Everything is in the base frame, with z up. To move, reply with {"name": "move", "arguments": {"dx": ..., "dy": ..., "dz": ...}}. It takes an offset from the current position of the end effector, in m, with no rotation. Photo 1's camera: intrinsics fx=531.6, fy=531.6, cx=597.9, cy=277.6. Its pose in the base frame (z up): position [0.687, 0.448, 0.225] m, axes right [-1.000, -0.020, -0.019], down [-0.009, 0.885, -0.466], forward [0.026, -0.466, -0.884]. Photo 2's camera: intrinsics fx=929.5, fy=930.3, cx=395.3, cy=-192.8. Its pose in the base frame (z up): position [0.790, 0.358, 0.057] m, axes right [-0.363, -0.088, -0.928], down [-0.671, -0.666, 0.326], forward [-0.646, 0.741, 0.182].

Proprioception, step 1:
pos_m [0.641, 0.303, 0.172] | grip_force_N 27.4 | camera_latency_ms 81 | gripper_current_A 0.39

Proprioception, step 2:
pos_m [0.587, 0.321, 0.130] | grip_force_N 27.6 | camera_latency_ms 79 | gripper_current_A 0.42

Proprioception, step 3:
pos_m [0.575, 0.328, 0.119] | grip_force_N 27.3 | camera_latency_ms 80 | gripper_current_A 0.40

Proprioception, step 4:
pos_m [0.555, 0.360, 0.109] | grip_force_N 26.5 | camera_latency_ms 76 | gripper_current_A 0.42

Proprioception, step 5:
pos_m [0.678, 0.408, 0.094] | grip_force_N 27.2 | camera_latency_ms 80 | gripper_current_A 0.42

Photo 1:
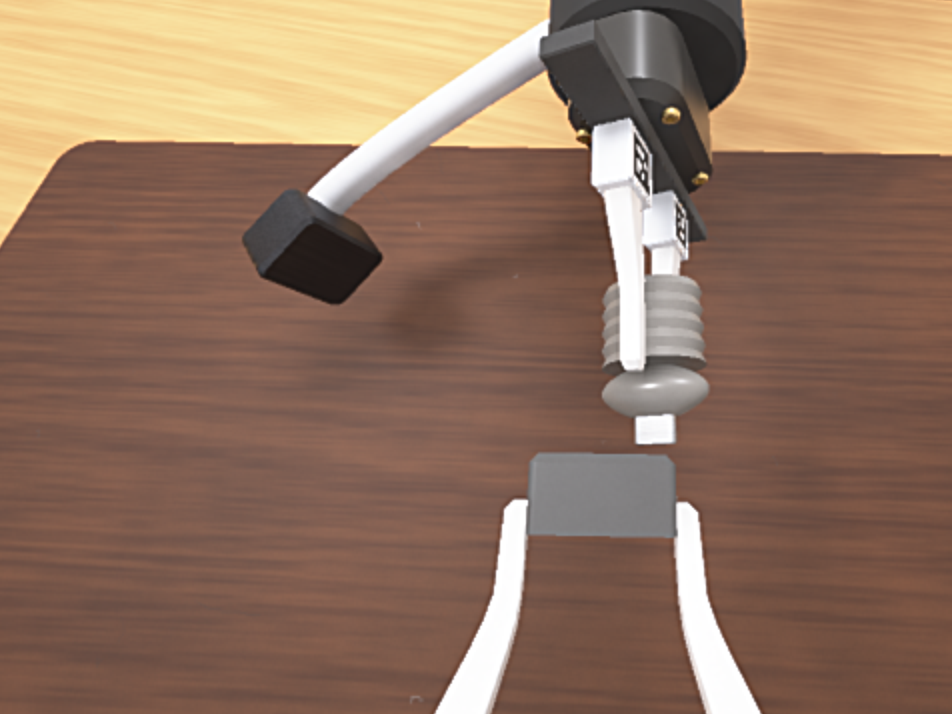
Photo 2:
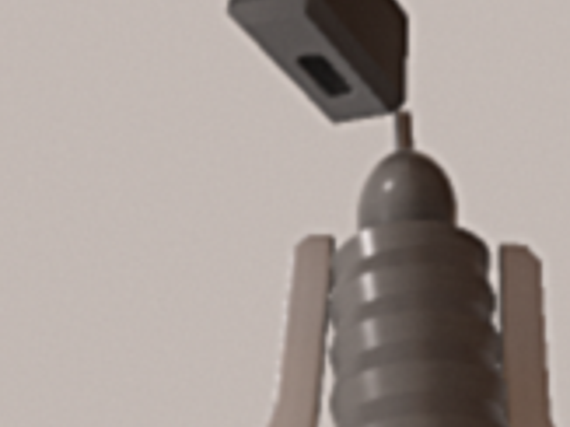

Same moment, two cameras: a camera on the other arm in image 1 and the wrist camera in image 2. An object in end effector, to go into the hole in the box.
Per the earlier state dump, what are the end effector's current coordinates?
[0.678, 0.408, 0.094]

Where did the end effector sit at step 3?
[0.575, 0.328, 0.119]

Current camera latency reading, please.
80 ms
